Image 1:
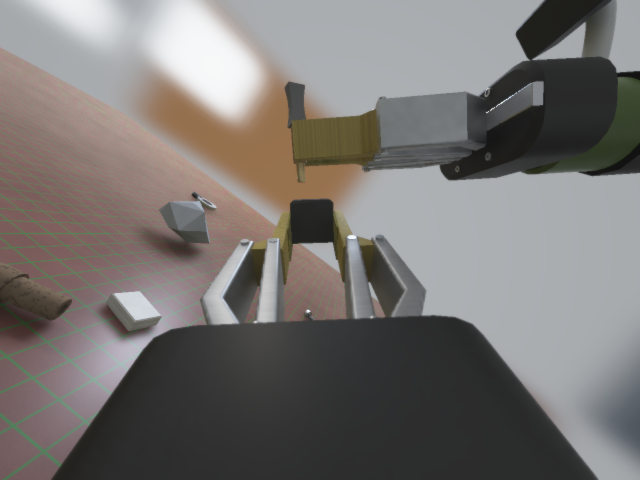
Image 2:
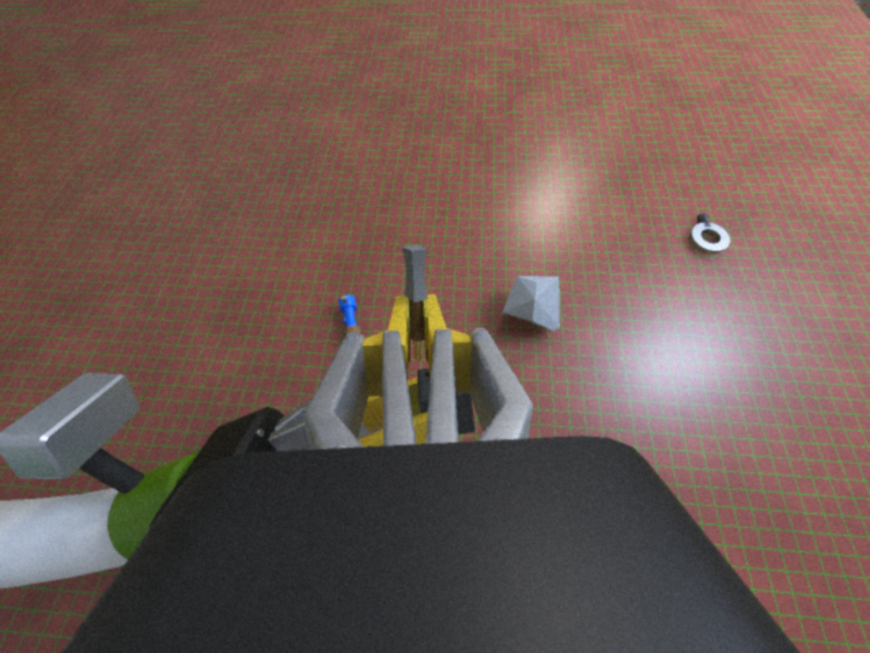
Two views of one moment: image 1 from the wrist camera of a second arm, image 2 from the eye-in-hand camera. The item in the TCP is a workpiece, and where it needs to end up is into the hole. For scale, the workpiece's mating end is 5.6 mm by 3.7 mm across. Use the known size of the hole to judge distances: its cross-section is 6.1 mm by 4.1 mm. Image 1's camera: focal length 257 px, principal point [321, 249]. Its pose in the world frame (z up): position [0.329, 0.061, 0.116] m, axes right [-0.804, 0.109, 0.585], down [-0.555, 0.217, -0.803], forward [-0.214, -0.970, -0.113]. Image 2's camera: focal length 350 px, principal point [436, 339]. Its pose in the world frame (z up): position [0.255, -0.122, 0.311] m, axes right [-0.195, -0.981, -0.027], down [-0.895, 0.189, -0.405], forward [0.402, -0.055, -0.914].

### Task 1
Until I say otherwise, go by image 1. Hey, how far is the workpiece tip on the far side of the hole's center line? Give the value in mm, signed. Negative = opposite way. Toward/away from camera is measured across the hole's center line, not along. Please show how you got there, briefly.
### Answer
Image 1: tip at [301, 182], hole at [301, 200]
Image 2: tip at [418, 358], hole at [428, 373]
Let g be the gap along the axis, d the offset away from image 1's camera, and s the offset to the right in image 1
s ≈ 0.3 mm
In image 1 it looks 11.9 mm out along the axis: 1.0 g + 0.03 d = 11.9
In image 2 it looks -4.1 mm across the axis (right is positive): 1.0 d - 0.02 s = -4.1
Solving: g = 12.0 mm, d = -4.1 mm
So: -4.1

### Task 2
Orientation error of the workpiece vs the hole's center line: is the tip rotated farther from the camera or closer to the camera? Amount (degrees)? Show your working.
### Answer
If it were straight, the workpiece would be seen about 92° from end-on
It's seen about 100° from end-on
Its rear end leans 100 - 92 = 8° farther from the camera, so its tip points closer to the camera
So: 8° closer

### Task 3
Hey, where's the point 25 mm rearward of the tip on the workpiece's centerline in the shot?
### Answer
[298, 144]

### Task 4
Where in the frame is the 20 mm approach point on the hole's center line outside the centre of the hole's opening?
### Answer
[300, 170]

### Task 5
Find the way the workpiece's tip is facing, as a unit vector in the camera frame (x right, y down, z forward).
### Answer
[0.07, 0.99, 0.09]

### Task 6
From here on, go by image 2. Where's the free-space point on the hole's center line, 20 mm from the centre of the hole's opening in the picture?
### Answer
[422, 344]

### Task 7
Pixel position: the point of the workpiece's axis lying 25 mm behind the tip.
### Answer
[416, 317]

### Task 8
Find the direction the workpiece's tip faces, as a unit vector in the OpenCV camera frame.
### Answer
[0.01, 0.90, 0.44]

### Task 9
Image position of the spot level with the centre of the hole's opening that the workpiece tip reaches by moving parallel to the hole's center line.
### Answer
[421, 375]

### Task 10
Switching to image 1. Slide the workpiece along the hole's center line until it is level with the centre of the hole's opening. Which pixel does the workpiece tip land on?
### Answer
[302, 200]

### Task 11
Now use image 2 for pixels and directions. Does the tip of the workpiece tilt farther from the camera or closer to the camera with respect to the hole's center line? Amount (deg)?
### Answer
1° closer
